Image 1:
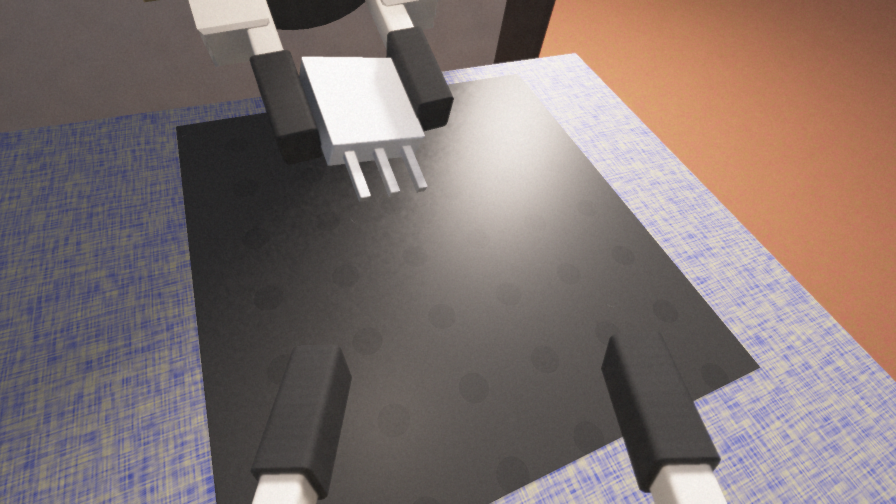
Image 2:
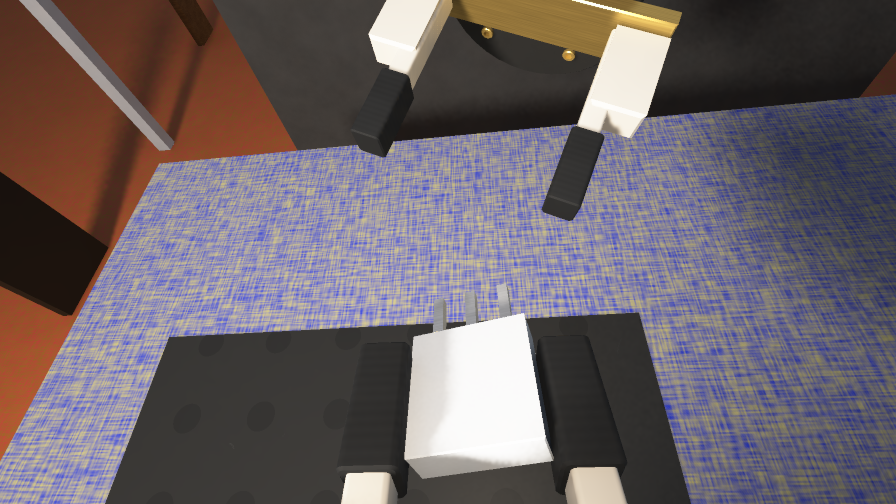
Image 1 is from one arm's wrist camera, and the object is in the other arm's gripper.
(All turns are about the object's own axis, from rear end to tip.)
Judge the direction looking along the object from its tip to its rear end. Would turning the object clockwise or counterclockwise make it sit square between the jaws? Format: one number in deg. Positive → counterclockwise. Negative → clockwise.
+15
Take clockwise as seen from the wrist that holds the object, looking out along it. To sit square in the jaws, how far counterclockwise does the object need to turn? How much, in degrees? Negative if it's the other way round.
-15
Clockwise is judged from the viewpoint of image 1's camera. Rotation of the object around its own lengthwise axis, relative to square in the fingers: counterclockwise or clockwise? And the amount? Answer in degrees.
15 degrees clockwise
